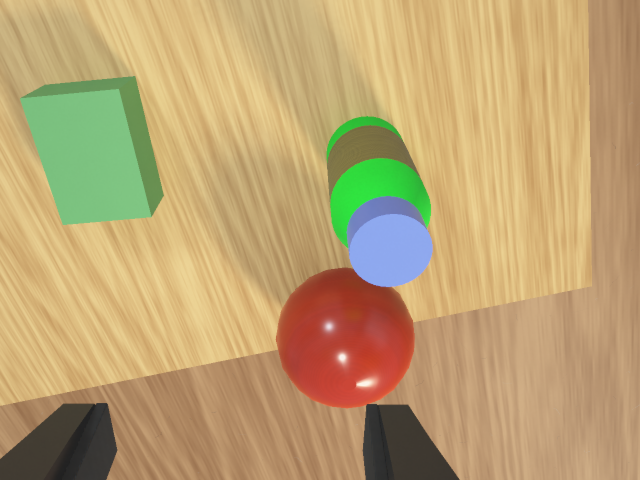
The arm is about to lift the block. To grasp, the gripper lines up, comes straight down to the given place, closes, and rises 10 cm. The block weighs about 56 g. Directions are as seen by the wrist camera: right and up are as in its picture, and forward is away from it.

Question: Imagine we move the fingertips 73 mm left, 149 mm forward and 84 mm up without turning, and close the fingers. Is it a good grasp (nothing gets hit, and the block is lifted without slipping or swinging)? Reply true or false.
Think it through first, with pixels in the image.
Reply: Open fingertips: (74, 140) and (184, 142)
Their height above the table: 5 mm
Way in: a finger hits the block at (56, 168).
Answer: false

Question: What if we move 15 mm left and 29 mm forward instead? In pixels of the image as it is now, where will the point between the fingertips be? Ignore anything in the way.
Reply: (197, 390)

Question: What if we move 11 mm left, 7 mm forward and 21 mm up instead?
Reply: (193, 318)
